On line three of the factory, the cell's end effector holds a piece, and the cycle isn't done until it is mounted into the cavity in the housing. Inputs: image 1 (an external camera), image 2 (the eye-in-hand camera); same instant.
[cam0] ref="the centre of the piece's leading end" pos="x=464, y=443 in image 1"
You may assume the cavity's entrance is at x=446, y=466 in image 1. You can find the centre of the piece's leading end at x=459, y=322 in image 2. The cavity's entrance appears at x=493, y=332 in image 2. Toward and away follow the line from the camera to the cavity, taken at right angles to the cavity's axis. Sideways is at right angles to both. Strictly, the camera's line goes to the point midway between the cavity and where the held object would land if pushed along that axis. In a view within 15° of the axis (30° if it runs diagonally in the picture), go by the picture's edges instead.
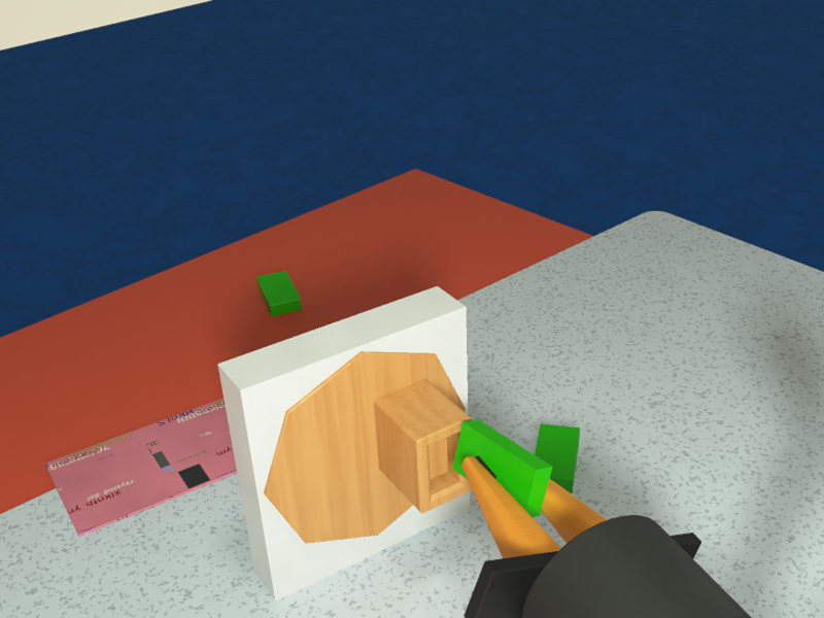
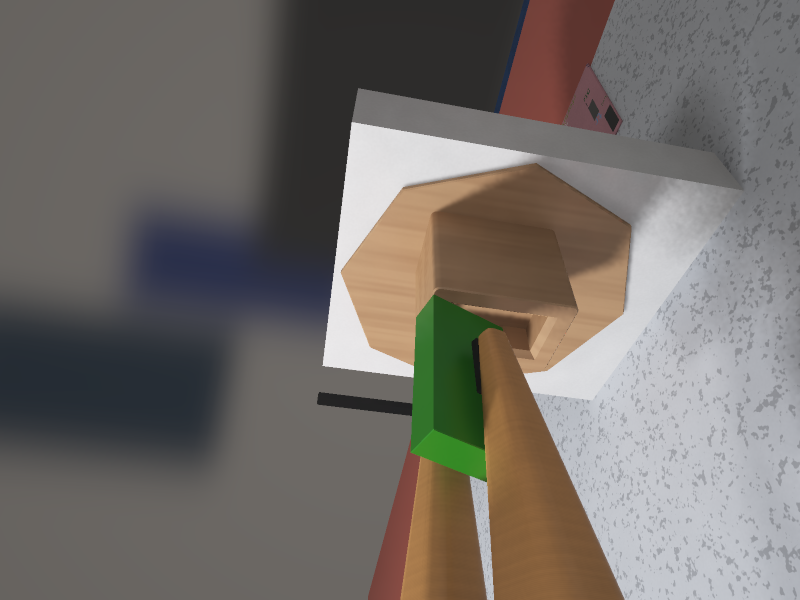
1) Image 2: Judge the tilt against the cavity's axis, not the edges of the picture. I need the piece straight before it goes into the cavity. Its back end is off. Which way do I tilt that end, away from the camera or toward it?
Away from the camera.
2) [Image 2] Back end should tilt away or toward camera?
away
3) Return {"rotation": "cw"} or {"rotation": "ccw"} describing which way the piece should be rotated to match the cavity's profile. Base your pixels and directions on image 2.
{"rotation": "ccw"}
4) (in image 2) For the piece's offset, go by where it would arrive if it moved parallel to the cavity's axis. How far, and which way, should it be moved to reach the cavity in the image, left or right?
9 mm right
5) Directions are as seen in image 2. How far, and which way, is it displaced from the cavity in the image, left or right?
9 mm left
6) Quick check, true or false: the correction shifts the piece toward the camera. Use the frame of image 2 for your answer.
False
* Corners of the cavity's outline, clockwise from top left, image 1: x=430, y=447, x=460, y=434, x=461, y=484, x=433, y=497
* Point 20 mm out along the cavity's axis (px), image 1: x=474, y=493
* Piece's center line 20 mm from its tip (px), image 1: x=498, y=466
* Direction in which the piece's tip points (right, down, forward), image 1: [-0.61, -0.35, 0.71]
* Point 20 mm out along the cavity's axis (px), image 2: x=501, y=391
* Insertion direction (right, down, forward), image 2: [0.02, -0.70, 0.72]
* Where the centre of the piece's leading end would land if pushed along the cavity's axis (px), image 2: x=458, y=310
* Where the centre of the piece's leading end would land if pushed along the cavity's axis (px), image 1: x=458, y=438
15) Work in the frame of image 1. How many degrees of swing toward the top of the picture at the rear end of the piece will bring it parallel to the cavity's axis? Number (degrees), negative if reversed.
-6
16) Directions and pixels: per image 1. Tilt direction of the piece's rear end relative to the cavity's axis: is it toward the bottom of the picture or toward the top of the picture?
Up
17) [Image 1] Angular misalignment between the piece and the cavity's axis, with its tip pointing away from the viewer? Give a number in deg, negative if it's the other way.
-1
